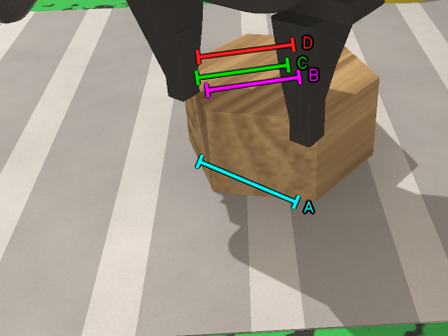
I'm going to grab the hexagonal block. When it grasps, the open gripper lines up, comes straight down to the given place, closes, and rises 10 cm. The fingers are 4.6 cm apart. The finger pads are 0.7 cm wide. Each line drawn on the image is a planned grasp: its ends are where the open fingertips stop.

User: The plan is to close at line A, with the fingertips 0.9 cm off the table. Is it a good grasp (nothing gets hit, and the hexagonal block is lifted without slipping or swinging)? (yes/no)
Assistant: no
